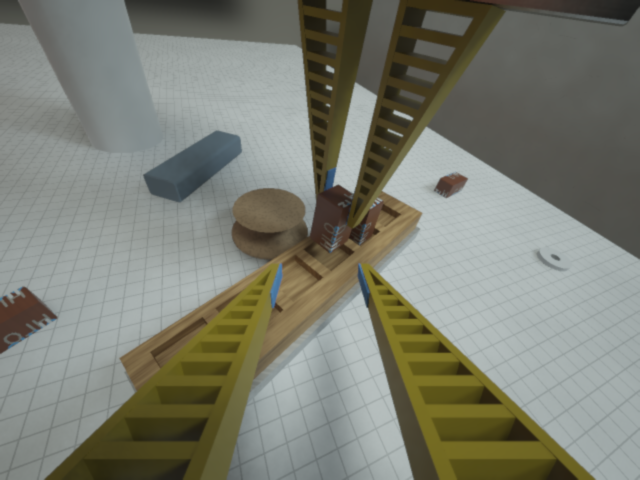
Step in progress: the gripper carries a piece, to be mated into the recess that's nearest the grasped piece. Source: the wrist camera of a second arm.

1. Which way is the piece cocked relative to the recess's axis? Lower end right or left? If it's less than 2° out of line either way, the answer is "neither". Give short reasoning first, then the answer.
Lower end at (328, 240)
30 mm back along its center line: (339, 198)
If it were straight, that would be at (336, 198)
The difference has a component of 3.2 px right
At about 1.95 px/mm, that's 3.2 / 1.95 = 1.6 mm
Its rear end leans asin(1.6 / 30) = 3° that way, so its lower end points left
Answer: left
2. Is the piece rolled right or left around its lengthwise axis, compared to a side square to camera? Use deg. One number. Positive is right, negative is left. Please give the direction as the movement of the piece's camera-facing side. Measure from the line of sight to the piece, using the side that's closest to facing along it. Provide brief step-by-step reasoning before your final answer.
Across its lower end, its midline runs from (319, 233) to (337, 247)
Square to the camera, that would run from (316, 236) to (340, 243)
So it's rolled about 31° left
Answer: -31
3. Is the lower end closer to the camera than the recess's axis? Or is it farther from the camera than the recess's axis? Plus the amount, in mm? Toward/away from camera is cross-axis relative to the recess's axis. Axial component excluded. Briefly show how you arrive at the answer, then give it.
Lower end at (328, 240), recess at (329, 250)
Gap along the axis ≈ 11.2 mm
Pushed straight in, it lands at (326, 252)
Its miss has a component of 2.7 px closer to the camera
Scale that way ≈ 1.15 px/mm
Offset = 2.7 / 1.15 = 2.3 mm
Answer: 2.3 mm closer
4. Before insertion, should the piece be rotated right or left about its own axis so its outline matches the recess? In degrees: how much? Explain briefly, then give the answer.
Across its lower end, its midline runs from (319, 233) to (337, 247)
Matched to the recess, that would run from (319, 233) to (337, 247)
So it's rolled about 0°
Answer: 0°
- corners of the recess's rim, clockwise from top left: (303, 249), (327, 232), (355, 251), (331, 271)
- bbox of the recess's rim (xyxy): [303, 232, 355, 271]
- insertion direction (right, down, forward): [-0.11, 0.71, 0.69]
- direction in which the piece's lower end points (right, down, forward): [-0.17, 0.70, 0.69]
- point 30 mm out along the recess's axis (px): (336, 213)
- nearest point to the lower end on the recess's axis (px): (331, 237)
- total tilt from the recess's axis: 3°
